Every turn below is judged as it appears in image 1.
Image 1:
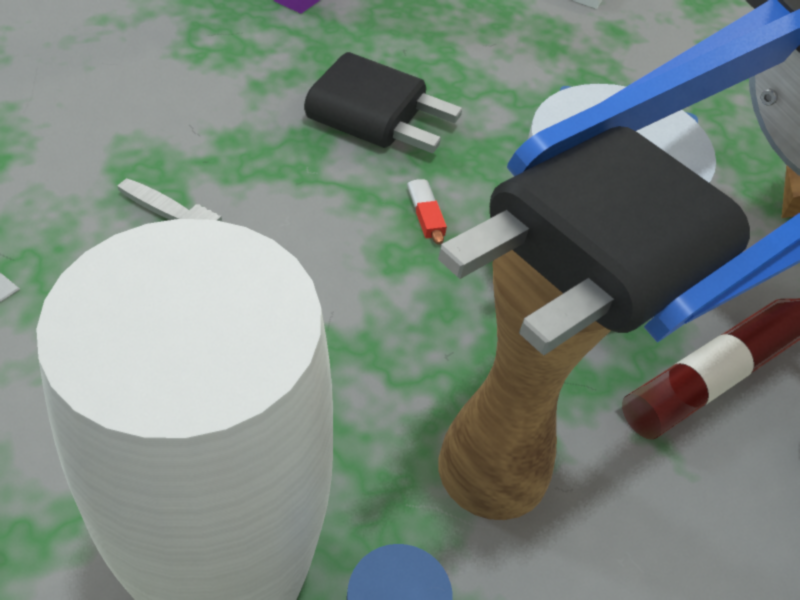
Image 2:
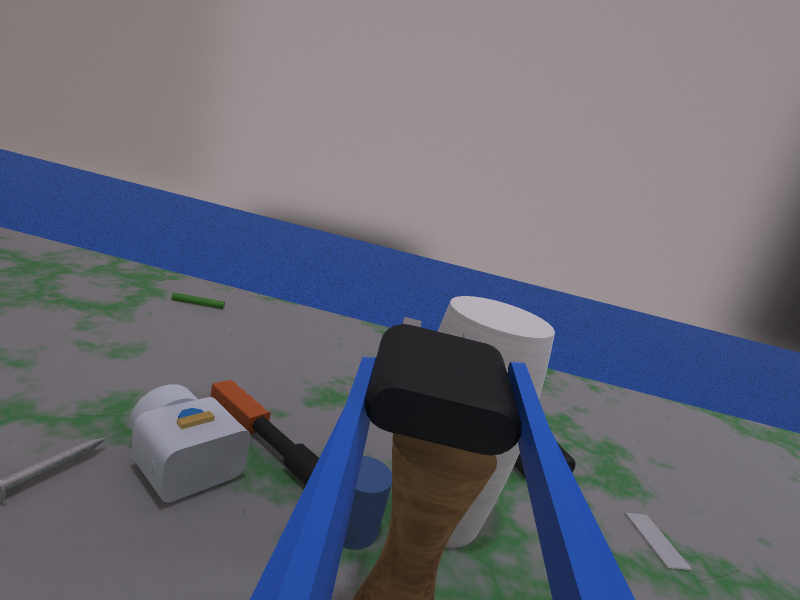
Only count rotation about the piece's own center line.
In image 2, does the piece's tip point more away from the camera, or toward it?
away
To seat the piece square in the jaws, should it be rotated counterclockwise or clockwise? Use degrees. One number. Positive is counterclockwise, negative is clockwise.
-13
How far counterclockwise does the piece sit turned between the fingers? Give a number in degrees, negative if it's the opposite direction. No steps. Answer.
13
